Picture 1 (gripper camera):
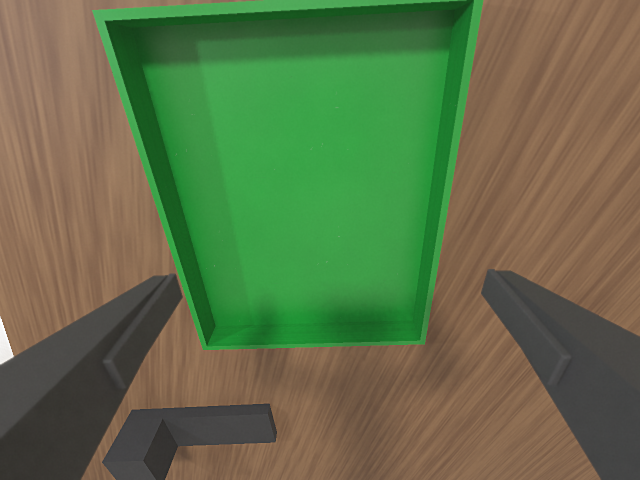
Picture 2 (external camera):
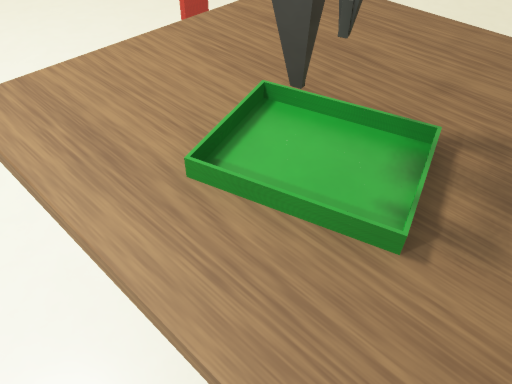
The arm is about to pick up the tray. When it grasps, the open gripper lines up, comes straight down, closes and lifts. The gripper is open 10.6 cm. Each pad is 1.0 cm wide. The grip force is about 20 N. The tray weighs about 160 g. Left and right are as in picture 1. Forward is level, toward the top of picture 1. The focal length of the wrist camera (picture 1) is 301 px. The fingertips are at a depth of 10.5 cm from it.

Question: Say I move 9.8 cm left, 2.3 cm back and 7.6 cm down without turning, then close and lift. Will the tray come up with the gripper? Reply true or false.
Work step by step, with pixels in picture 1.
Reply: Open fingertips: [80, 239] and [253, 236]
Their height above the table: 2.8 cm
Way in: clear.
Between the pads: nothing. They close 0.3 cm short of it.
Answer: false

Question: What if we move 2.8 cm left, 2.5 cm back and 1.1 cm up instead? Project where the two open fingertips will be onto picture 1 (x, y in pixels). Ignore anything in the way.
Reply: [104, 359] and [400, 356]

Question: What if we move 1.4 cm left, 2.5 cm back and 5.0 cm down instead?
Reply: [202, 266] and [400, 263]
